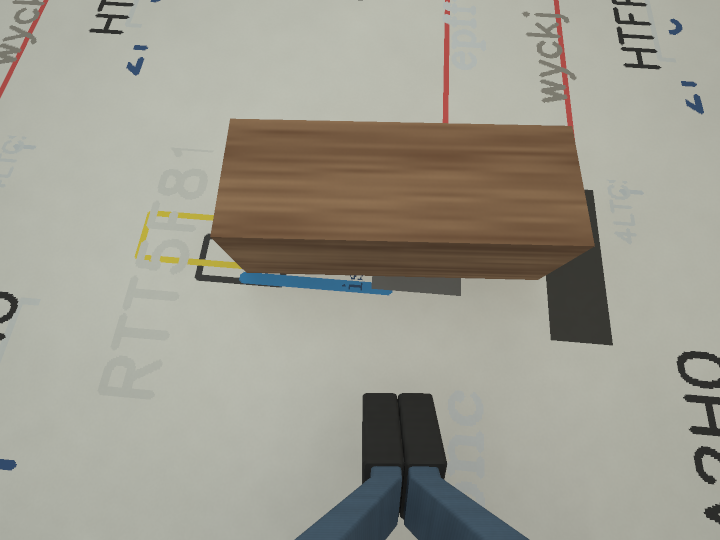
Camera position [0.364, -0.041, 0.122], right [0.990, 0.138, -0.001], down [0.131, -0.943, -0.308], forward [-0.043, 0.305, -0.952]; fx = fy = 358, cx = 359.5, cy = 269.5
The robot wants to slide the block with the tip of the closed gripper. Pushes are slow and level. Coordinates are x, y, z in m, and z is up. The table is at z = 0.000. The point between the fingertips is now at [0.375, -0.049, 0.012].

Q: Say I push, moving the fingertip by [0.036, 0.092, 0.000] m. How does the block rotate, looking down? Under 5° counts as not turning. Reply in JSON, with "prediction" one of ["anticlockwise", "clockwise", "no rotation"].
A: {"prediction": "anticlockwise"}
